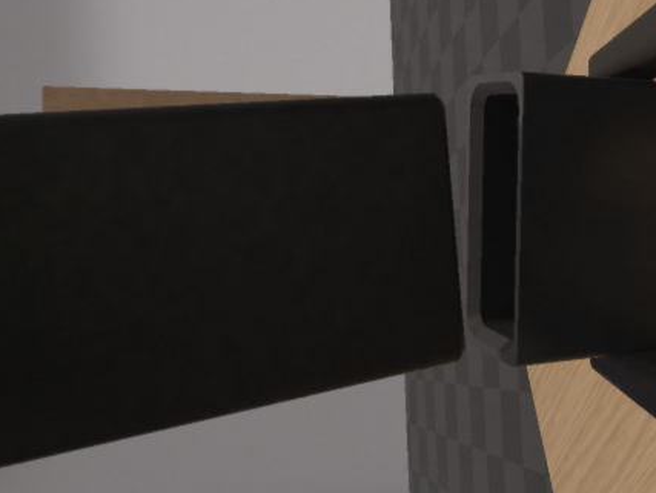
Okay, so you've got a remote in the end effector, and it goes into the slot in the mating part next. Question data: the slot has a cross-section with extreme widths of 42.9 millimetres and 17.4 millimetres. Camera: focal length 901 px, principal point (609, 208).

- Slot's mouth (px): (491, 215)
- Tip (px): (436, 225)
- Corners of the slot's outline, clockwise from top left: (474, 94), (514, 92), (508, 345), (470, 324)
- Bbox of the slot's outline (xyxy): [470, 92, 514, 345]
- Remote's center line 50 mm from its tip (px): (77, 275)
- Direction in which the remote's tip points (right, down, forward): [0.82, -0.12, 0.56]
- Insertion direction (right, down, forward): [0.86, -0.02, 0.51]
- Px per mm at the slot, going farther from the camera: 2.3
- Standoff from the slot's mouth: 13.4 mm
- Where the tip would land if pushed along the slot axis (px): (513, 223)

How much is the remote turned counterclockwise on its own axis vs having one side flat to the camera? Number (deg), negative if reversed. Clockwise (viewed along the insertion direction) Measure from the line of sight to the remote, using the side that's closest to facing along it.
-8

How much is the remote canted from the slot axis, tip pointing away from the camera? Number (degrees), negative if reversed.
3

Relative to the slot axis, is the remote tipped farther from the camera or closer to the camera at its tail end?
Closer

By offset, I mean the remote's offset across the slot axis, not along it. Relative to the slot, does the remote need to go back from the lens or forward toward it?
Back from the lens, 9.3 mm.

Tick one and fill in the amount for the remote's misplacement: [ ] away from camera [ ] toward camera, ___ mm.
Toward camera, 9.3 mm

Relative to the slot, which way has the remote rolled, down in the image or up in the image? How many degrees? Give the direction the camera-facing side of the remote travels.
Up, 1°

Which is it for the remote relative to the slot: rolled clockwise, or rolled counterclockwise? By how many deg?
Counterclockwise, 1°

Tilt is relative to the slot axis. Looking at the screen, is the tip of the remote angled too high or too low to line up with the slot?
Too high
